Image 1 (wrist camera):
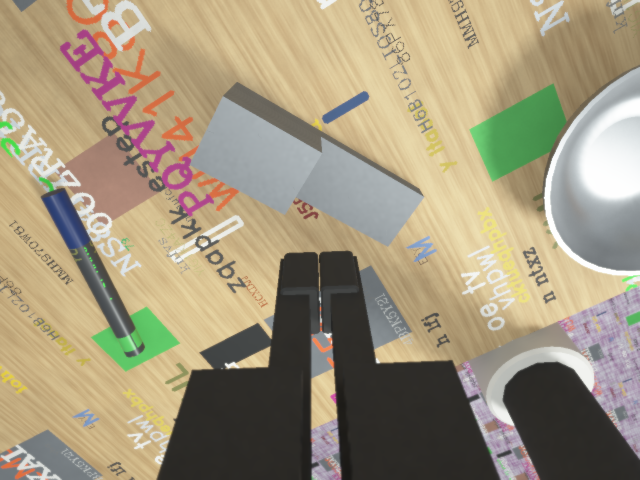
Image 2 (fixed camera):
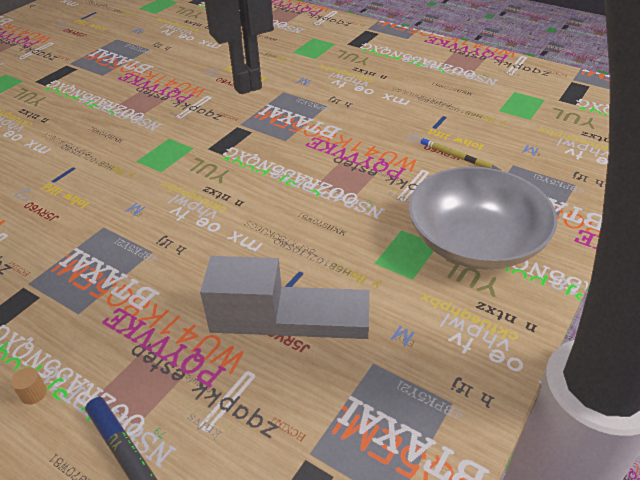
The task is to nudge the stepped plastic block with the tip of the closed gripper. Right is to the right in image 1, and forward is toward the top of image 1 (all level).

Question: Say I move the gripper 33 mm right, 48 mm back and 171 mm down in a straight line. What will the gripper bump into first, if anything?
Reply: Nothing
